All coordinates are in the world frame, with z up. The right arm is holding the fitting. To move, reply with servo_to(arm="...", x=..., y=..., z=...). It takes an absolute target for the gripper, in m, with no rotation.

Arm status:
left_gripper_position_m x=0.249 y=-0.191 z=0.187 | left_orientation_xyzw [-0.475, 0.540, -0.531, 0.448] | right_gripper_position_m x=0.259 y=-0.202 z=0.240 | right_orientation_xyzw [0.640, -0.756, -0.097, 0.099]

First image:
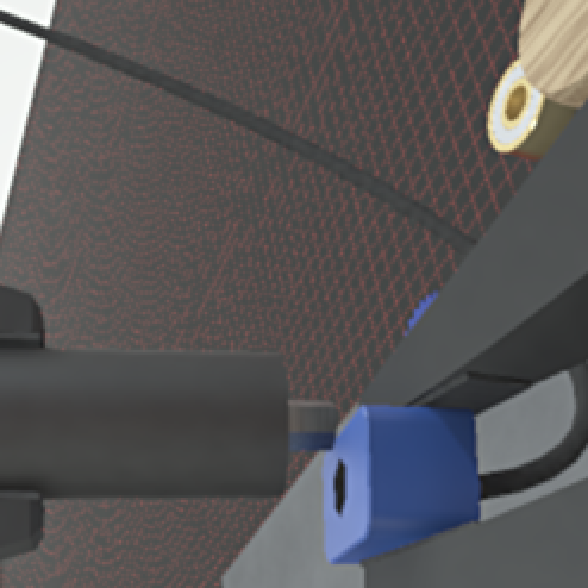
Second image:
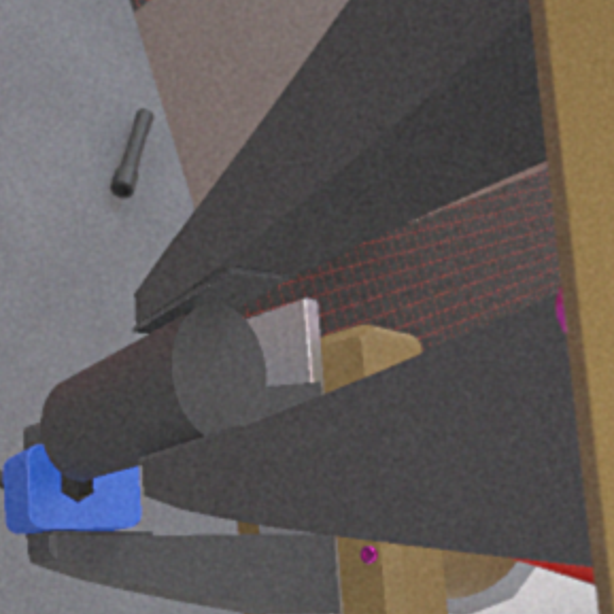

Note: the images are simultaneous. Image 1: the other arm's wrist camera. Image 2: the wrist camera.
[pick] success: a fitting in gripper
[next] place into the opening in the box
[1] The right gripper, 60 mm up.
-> servo_to(arm="right", x=0.259, y=-0.202, z=0.300)
